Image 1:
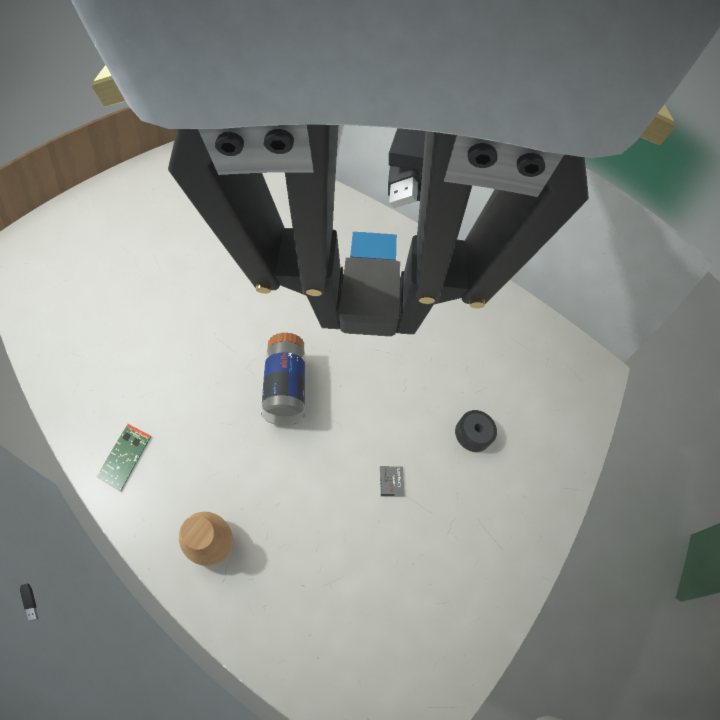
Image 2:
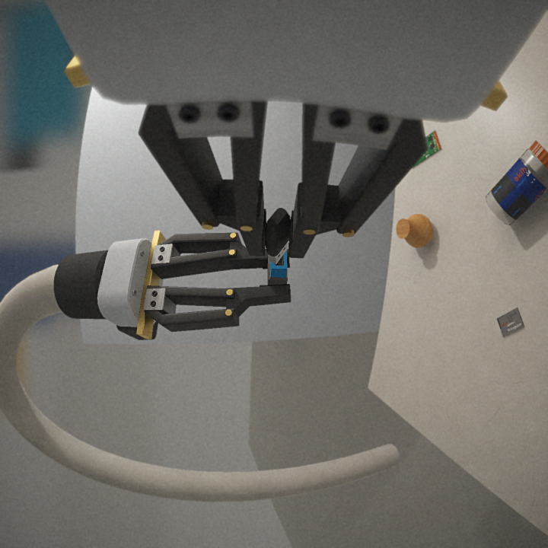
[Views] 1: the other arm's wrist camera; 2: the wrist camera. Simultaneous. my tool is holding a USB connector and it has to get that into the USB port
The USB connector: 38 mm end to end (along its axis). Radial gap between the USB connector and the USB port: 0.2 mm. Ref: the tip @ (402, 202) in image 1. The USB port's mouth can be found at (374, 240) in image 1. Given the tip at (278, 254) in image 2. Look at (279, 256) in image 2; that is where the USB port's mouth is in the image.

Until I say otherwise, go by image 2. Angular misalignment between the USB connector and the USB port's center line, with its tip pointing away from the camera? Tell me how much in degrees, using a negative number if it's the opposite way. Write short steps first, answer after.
Tip at (278, 254)
30 mm back along its center line: (277, 226)
If it were straight, that would be at (282, 224)
The difference has a component of 2.5 px closer to the camera
At about 1.69 px/mm, that's 2.5 / 1.69 = 1.5 mm
Its rear end leans asin(1.5 / 30) = 3° that way, so its tip points farther from the camera
Final answer: 3

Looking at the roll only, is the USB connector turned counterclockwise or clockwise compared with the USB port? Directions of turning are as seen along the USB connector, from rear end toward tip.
clockwise

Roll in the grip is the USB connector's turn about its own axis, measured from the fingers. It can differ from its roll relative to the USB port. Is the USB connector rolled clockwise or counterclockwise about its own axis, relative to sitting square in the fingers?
clockwise

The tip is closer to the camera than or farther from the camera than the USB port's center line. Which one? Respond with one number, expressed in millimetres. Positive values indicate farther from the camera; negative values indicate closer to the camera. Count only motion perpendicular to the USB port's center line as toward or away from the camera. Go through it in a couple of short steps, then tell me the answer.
Image 2: tip at (278, 254), USB port at (279, 256)
Image 1: tip at (402, 202), USB port at (374, 240)
Let g be the gap along the axis, d the offset away from image 2's camera, and s the offset to the right in image 2
s ≈ -0.4 mm
In image 2 it looks 1.0 mm out along the axis: 0.49 g + 0.87 d = 1.0
In image 1 it looks 18.4 mm out along the axis: 0.76 g - 0.08 d - 0.64 s = 18.4
Solving: g = 22.7 mm, d = -11.6 mm
Final answer: -11.6
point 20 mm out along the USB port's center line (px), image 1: (376, 207)
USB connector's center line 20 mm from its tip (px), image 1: (405, 171)
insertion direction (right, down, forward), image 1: [-0.06, 0.93, -0.37]
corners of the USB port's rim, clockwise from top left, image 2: (275, 248), (282, 248), (283, 265), (275, 264)
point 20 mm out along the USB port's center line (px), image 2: (281, 240)
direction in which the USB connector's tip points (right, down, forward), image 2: [0.02, 0.39, 0.92]
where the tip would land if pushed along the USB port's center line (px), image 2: (276, 272)
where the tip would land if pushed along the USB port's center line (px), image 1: (402, 240)

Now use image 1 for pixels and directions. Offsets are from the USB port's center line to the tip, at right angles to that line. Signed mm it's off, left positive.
-11.5 mm

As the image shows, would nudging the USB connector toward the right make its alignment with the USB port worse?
Yes
